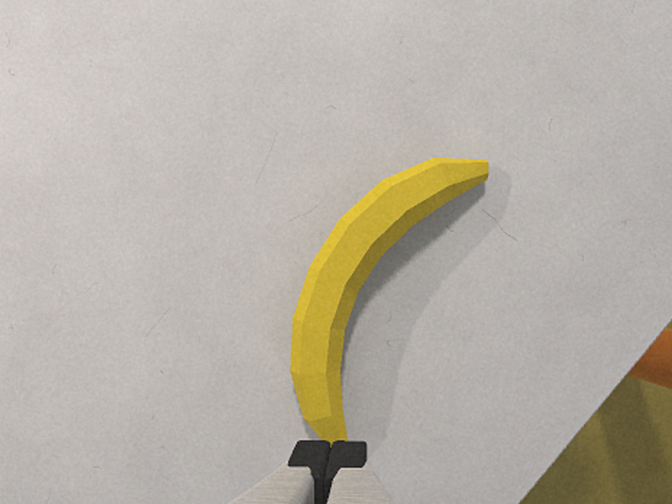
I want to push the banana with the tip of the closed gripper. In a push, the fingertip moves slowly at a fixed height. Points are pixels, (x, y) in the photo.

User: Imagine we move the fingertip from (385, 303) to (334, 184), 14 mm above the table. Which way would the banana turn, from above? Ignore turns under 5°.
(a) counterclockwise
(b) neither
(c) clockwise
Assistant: a
